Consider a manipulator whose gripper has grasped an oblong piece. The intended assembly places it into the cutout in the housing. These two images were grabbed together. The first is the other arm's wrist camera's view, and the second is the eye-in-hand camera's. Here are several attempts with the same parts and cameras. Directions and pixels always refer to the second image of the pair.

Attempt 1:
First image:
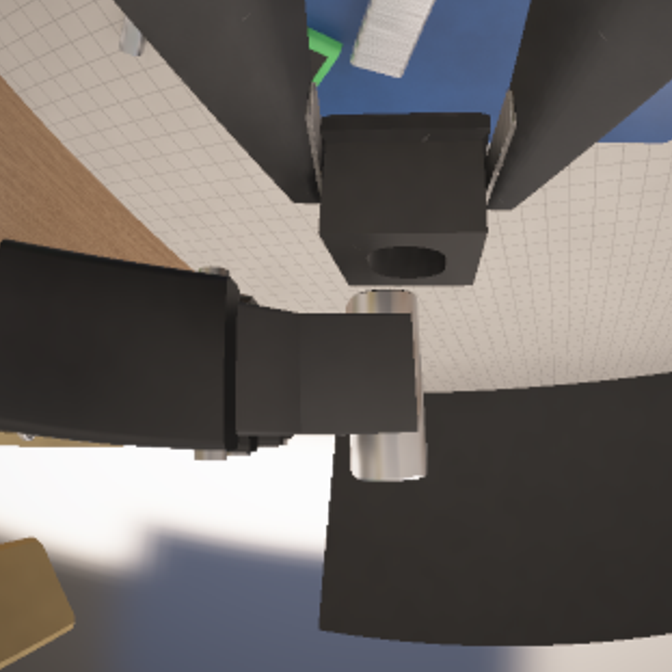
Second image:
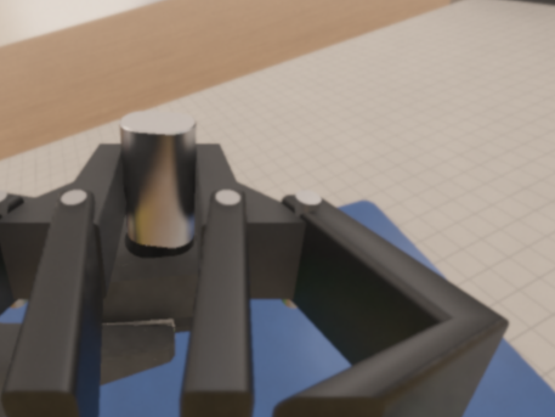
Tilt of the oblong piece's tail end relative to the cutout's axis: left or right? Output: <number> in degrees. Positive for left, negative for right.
+0.2

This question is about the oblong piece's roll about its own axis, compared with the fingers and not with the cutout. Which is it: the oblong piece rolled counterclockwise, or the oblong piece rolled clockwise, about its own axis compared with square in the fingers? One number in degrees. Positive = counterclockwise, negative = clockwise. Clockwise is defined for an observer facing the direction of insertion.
-9.0

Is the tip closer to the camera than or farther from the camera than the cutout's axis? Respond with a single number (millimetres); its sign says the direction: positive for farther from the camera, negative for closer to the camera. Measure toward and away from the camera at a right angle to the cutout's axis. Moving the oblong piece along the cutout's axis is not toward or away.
-5.1

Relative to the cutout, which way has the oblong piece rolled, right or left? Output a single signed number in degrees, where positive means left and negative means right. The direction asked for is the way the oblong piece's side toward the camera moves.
+16.1
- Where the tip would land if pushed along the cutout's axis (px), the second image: (161, 250)

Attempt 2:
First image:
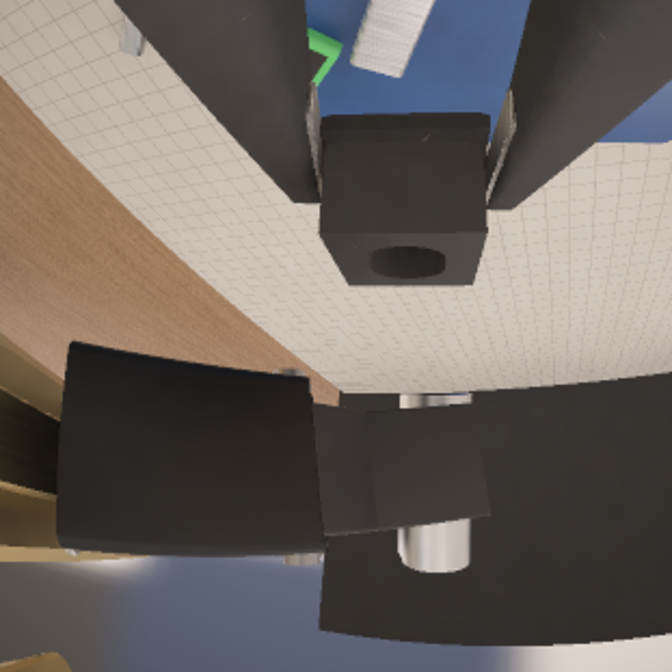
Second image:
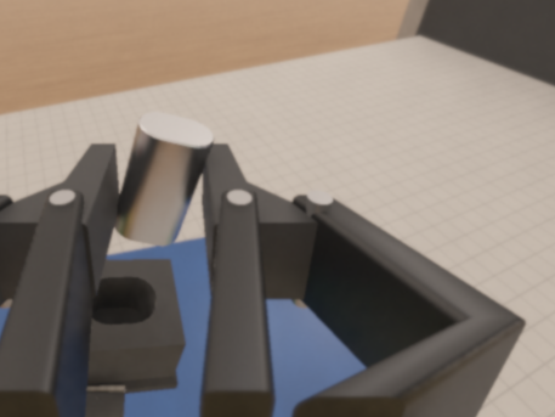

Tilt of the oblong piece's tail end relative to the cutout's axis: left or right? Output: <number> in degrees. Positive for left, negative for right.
-3.7

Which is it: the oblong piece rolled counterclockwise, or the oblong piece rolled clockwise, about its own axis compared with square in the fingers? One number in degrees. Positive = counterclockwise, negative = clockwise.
-0.5

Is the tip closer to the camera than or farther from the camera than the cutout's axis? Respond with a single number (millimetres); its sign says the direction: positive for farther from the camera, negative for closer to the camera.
+6.2

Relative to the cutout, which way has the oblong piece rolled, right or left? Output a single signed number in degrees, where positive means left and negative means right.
+10.9
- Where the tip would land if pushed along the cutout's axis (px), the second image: (133, 282)

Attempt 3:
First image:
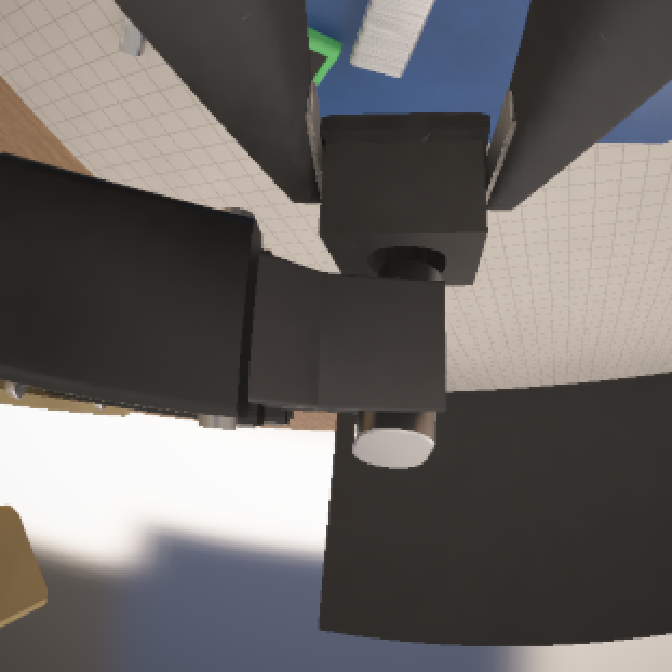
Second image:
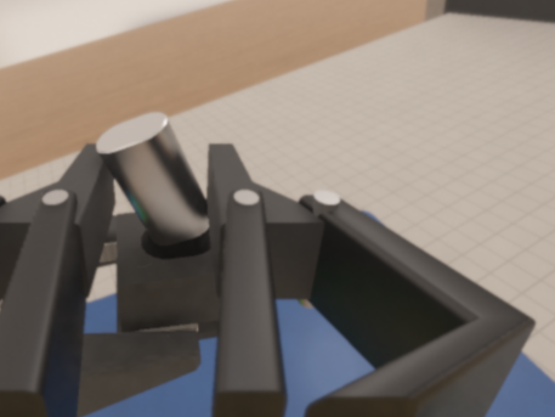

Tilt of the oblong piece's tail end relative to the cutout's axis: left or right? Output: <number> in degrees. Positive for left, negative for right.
+21.7

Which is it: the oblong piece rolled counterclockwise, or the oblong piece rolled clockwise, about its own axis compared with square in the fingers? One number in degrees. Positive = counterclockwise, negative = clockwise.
+1.3

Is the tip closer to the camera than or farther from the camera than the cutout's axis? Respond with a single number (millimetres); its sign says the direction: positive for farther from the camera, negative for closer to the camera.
+0.1

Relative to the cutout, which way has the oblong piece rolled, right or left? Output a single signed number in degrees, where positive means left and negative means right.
+9.7
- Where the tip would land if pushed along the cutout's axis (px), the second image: (181, 238)
